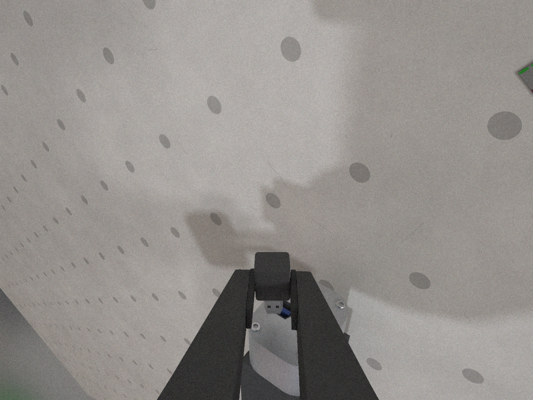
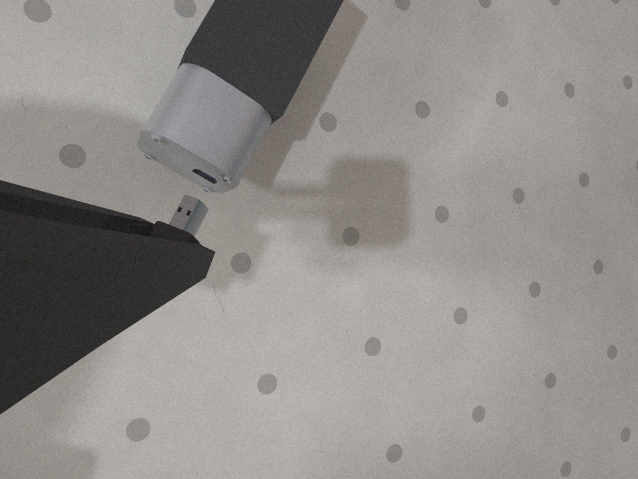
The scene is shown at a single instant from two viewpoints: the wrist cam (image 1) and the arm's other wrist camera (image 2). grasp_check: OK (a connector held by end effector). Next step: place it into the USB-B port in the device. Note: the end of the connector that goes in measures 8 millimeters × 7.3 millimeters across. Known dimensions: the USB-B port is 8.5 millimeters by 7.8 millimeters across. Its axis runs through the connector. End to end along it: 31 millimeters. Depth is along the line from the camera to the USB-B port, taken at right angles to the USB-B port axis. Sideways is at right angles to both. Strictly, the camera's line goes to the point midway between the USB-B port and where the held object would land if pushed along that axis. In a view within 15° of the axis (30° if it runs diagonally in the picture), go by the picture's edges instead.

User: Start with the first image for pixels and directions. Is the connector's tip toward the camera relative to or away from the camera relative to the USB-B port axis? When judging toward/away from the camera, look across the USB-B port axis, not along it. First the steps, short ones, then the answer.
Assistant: The first image: tip at [273, 306], USB-B port at [284, 309]
The second image: tip at [195, 201], USB-B port at [205, 175]
Let g be the gap along the axis, d the offset away from the first image's camera, and s the offset to the right in the first image
s ≈ -4.9 mm
In the first image it looks 0.8 mm out along the axis: 0.58 g + 0.82 d + 0.02 s = 0.8
In the second image it looks 9.2 mm out along the axis: 0.98 g + 0.19 d + 0.09 s = 9.2
Solving: g = 11.2 mm, d = -6.8 mm
So: toward
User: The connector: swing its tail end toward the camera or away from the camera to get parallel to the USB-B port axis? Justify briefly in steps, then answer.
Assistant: If it were straight, the connector would be seen about 36° from end-on
It's seen about 32° from end-on
Its tail end leans 36 - 32 = 4° toward the camera, so its tip points away from the camera
So: away
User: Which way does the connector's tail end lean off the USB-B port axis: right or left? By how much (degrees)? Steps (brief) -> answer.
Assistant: Tip at [273, 306]
30 mm back along its center line: [271, 263]
If it were straight, that would be at [275, 259]
The difference has a component of 3.0 px left
At about 2.6 px/mm, that's 3.0 / 2.6 = 1.2 mm
Its tail end leans asin(1.2 / 30) = 2° that way, so its tip points right
So: left, 2 degrees
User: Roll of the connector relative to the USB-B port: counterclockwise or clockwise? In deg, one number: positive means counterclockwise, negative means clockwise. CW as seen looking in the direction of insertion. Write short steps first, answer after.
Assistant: Across its tip, its midline runs from [264, 306] to [282, 306]
Matched to the USB-B port, that would run from [266, 302] to [281, 311]
So it's rolled about 34° counterclockwise
So: 34
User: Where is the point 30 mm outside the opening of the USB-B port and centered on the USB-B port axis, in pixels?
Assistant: [287, 266]
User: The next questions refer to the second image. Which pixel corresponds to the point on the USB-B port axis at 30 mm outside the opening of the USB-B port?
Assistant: [165, 249]
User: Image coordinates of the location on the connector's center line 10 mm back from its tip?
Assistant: [182, 226]
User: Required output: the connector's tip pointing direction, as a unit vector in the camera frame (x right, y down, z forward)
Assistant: [0.39, -0.88, 0.27]
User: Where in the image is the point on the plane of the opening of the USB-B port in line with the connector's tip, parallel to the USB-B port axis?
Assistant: [210, 173]
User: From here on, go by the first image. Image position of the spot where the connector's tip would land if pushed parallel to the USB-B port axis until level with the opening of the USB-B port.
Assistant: [273, 321]
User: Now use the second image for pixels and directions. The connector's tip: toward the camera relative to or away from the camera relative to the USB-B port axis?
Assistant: toward
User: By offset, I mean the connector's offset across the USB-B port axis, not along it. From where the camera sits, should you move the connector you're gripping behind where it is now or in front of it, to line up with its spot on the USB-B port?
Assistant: Behind
